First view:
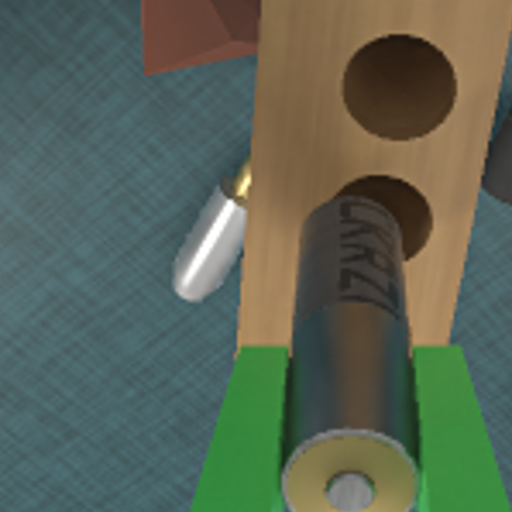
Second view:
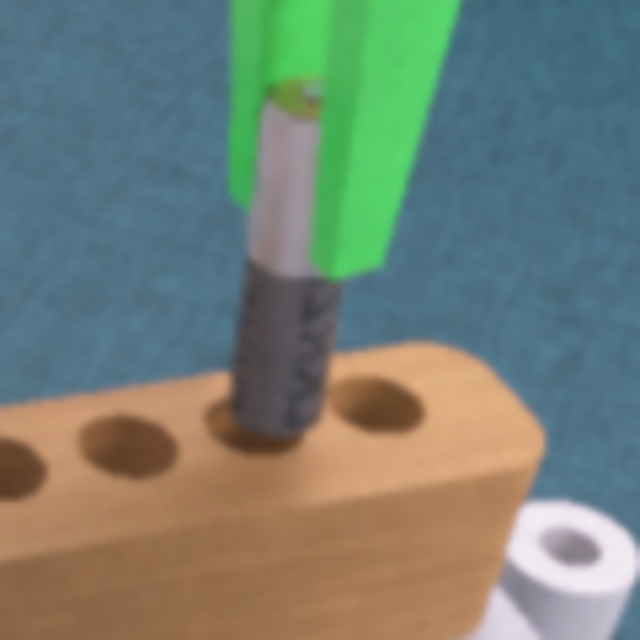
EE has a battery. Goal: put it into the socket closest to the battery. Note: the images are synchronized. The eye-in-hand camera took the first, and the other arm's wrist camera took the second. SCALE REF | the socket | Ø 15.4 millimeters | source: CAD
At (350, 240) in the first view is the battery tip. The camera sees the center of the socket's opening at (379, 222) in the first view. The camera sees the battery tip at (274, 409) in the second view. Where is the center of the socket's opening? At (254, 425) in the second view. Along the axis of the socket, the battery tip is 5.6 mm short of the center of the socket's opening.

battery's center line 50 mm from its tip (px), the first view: (350, 486)
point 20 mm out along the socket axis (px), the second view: (278, 315)
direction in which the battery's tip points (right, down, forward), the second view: [-0.02, 0.79, 0.61]
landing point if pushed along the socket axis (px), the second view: (267, 440)
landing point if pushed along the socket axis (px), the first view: (352, 220)
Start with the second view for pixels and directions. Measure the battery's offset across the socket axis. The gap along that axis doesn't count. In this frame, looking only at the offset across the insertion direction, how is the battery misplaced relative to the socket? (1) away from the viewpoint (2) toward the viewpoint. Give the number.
2
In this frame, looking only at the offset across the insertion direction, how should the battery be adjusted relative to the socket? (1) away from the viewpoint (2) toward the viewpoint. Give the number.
1
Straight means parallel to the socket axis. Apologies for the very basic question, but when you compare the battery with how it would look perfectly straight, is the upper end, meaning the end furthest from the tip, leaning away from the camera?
Yes
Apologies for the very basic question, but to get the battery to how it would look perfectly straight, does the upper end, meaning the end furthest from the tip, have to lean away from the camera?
No
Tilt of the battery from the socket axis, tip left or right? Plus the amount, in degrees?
right, 4°
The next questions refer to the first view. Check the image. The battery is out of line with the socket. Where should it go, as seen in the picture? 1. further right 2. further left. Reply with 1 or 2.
1
